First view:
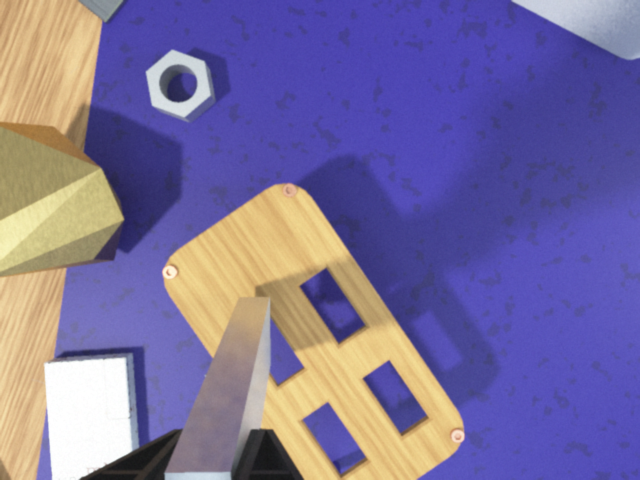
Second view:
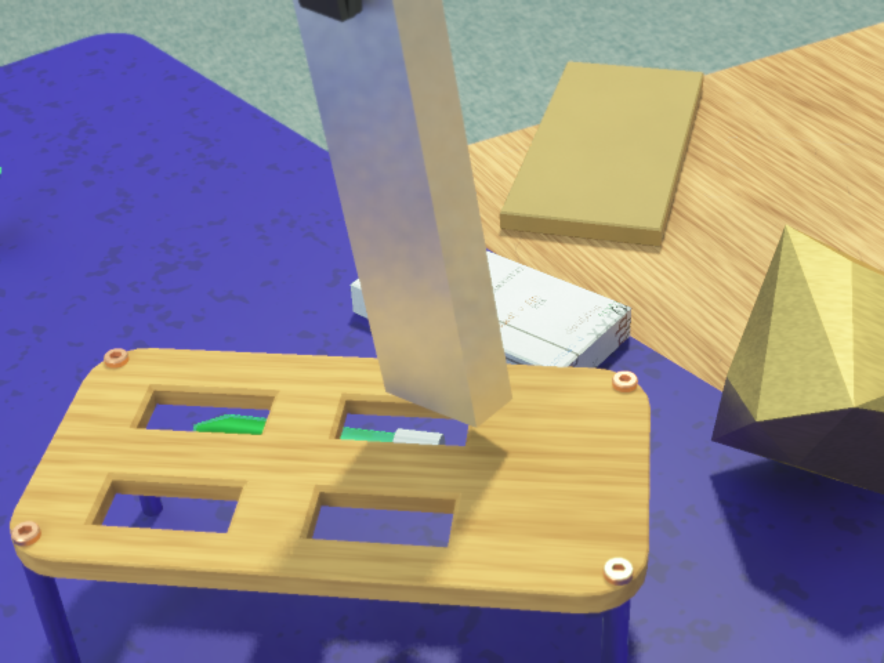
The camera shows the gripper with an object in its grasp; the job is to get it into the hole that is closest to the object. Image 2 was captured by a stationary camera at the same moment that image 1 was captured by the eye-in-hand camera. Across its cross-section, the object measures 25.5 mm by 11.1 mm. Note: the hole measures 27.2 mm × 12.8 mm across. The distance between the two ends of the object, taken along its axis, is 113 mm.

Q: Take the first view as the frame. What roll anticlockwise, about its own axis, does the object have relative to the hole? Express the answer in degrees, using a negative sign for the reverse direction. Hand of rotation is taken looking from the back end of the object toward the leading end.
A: -34

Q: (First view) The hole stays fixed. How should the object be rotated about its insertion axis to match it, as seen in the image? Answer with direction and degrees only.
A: counterclockwise 34 degrees

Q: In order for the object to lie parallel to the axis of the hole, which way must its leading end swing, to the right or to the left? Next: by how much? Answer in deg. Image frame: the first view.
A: right, 1 degree

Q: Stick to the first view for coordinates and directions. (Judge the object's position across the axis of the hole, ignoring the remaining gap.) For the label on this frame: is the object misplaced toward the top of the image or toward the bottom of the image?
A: Top

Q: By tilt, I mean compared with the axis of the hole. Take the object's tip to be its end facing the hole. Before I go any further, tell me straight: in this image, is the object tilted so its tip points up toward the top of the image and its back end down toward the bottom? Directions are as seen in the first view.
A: Yes

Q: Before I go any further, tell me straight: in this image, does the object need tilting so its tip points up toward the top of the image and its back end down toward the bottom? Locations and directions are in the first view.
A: No

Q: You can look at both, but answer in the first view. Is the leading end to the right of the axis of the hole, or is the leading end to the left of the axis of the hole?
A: left

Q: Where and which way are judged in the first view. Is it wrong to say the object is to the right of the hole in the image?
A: Yes
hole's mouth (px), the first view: (270, 348)
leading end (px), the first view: (254, 330)
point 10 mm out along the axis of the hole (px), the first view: (268, 354)
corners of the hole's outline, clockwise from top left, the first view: (236, 328), (264, 309), (305, 368), (277, 387)
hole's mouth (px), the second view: (403, 419)
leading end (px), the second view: (448, 395)
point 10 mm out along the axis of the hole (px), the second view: (400, 381)
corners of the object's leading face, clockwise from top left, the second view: (385, 392), (421, 365), (512, 398), (476, 428)
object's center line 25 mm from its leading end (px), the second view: (426, 291)
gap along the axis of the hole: 7 mm
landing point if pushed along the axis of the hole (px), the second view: (449, 421)
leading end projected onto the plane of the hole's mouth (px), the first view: (256, 327)
